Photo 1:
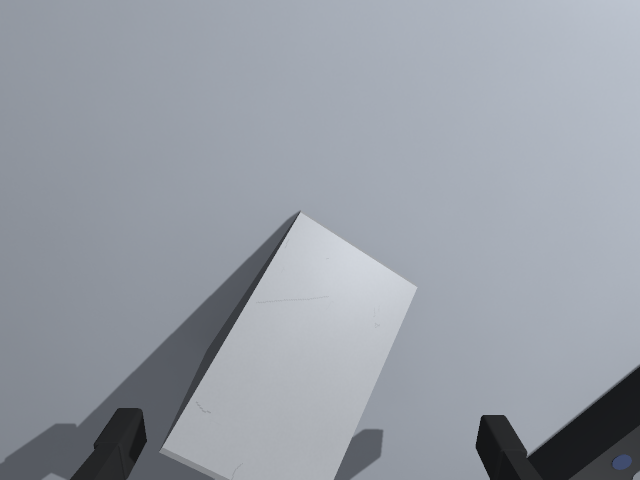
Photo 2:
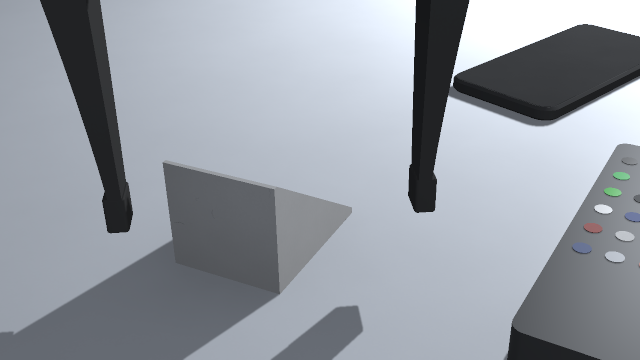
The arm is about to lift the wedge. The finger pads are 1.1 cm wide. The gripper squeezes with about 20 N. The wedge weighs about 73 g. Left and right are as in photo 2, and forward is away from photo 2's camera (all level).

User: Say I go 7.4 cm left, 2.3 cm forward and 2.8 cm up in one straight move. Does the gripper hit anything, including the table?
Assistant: No
